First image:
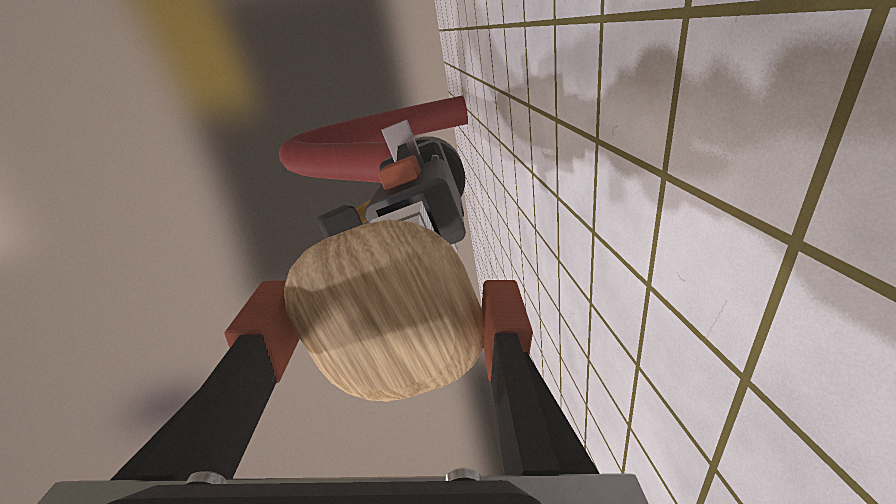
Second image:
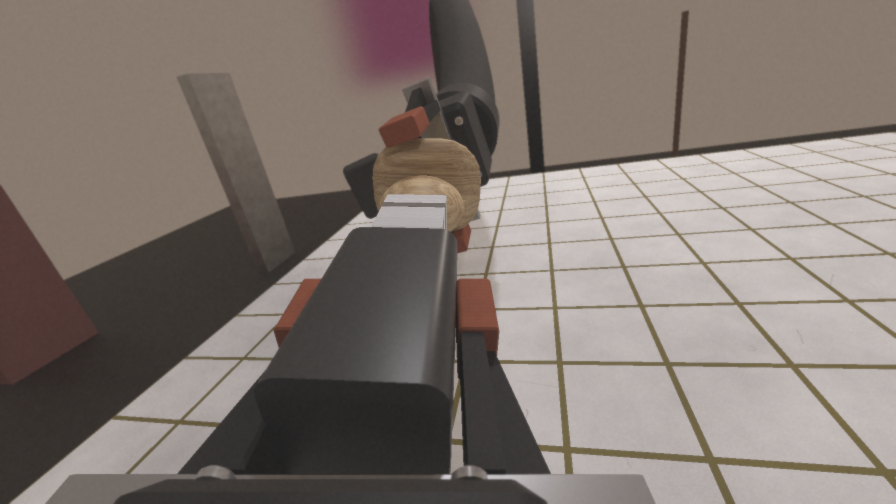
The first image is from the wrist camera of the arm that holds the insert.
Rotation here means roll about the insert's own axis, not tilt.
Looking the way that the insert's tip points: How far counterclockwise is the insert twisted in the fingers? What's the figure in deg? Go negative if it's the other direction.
+21.0

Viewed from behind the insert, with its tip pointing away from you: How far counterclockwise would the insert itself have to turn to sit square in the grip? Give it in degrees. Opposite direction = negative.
-21.0

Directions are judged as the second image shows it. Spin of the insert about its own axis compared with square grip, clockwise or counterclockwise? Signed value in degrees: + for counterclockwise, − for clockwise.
-21.0

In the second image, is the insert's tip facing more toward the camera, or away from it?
Toward

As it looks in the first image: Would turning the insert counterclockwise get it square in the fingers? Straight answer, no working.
No
